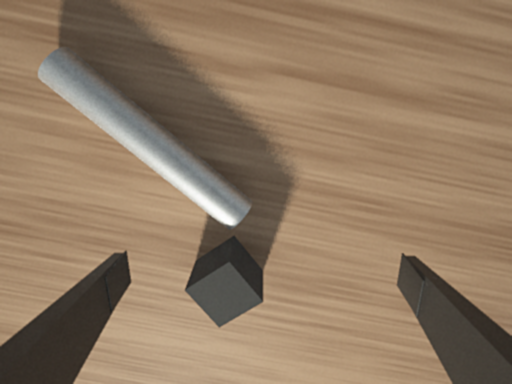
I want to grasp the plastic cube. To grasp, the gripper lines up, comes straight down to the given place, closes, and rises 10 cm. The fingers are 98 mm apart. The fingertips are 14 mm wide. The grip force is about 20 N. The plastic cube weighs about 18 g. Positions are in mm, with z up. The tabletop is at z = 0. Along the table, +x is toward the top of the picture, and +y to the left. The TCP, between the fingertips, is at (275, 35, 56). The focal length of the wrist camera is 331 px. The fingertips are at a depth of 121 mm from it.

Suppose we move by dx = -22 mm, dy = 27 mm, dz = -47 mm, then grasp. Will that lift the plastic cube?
No
